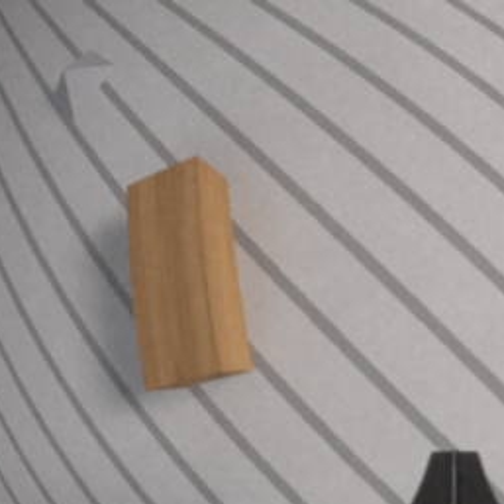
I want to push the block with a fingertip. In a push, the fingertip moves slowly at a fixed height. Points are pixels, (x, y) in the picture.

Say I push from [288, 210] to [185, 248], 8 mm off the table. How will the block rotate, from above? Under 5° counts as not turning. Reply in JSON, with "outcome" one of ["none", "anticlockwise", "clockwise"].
{"outcome": "anticlockwise"}
